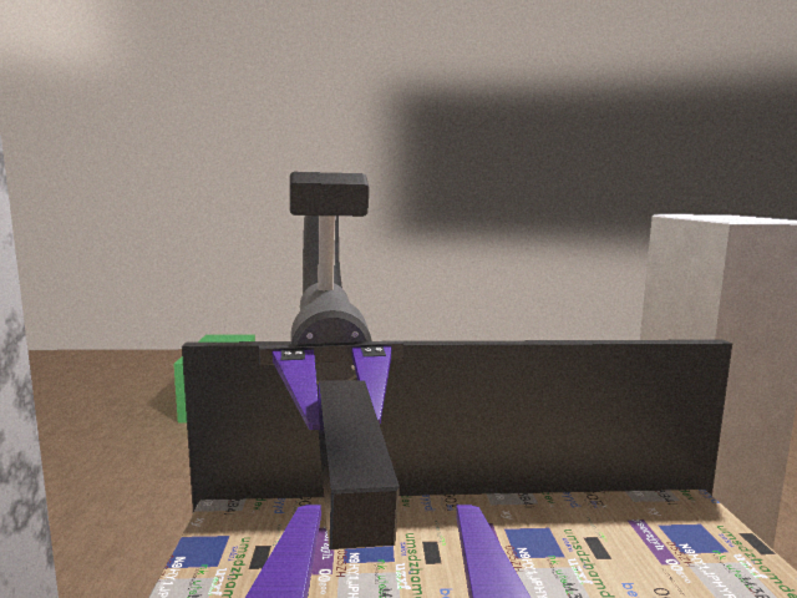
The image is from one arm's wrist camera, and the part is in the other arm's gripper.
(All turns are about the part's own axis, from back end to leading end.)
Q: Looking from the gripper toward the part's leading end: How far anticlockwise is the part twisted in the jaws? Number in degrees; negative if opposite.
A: 2
